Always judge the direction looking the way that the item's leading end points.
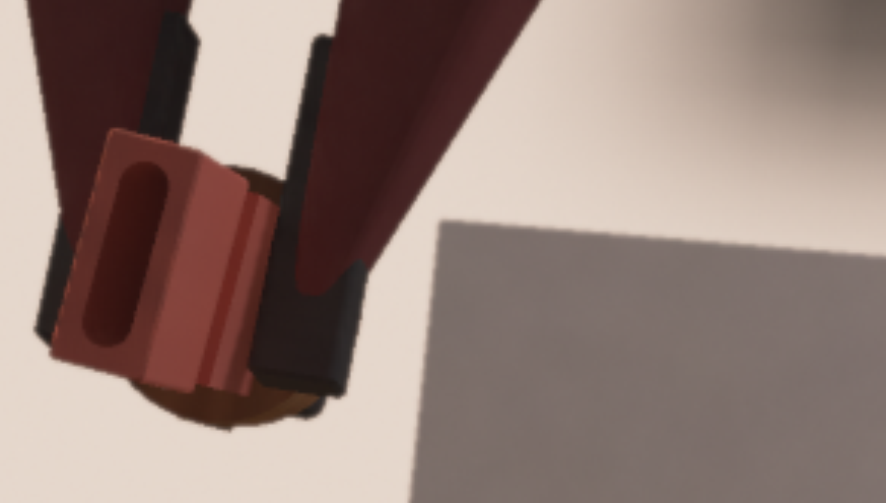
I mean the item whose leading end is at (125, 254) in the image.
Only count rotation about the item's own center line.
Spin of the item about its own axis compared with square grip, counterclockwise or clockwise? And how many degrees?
5° counterclockwise
